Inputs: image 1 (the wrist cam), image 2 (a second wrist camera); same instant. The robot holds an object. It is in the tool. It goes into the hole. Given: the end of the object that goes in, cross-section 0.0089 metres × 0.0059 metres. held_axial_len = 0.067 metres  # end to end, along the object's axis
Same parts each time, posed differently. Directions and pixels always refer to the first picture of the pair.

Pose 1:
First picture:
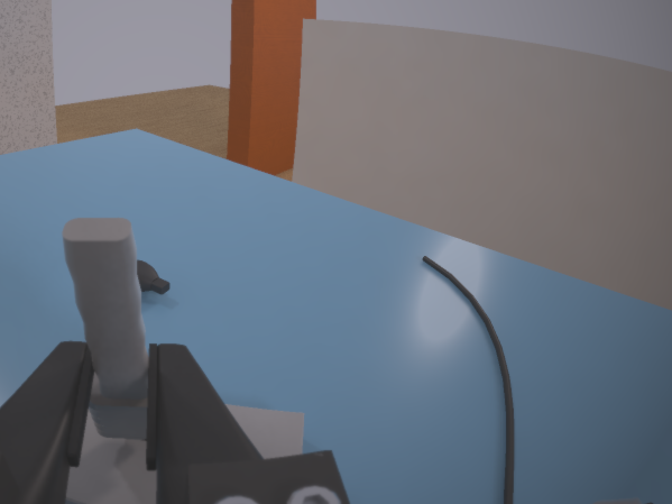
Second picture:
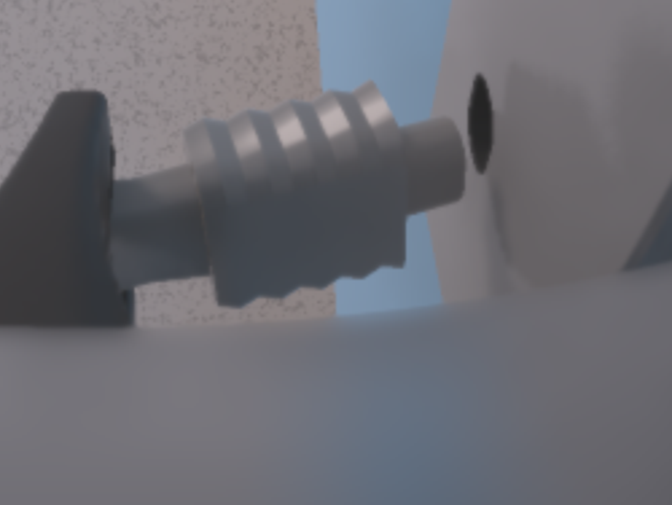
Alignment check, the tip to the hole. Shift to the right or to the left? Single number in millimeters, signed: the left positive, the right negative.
-1
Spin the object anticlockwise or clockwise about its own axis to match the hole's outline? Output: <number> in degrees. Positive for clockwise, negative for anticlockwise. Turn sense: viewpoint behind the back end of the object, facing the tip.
15
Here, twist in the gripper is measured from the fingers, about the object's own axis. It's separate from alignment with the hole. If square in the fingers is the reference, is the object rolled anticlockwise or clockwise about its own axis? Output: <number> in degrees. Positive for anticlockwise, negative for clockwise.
-1
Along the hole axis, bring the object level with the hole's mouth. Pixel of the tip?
[135, 436]

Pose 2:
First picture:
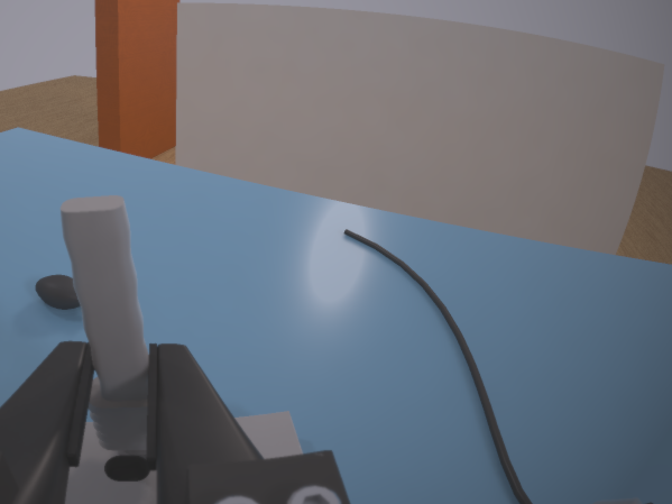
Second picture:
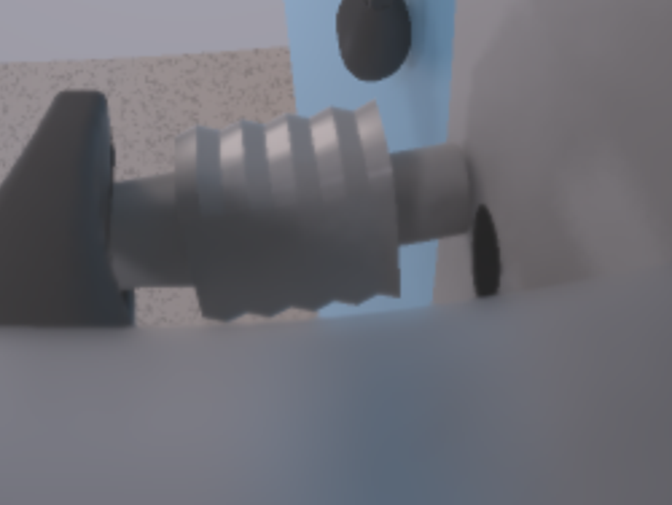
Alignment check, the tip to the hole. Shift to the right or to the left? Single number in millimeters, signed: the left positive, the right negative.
3
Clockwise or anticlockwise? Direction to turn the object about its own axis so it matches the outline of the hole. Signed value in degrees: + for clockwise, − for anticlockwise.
-2
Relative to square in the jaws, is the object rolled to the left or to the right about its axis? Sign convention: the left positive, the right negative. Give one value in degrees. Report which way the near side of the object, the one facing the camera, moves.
0
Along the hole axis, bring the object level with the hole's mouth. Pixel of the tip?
[140, 447]

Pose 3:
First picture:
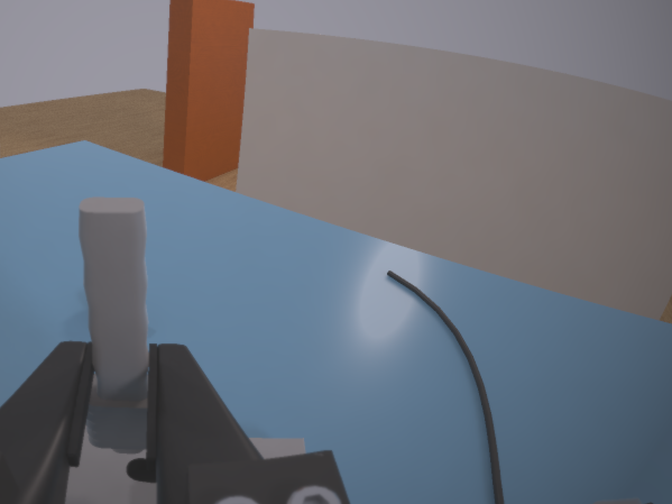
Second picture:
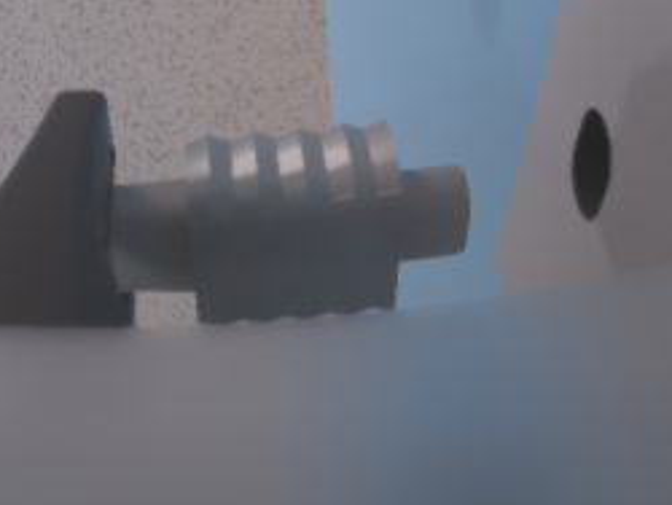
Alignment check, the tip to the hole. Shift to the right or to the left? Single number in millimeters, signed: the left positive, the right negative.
-5
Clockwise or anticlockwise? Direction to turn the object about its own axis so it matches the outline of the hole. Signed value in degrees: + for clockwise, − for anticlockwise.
8
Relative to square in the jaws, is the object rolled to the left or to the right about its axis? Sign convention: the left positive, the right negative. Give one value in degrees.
0
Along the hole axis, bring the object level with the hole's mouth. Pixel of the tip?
[128, 464]
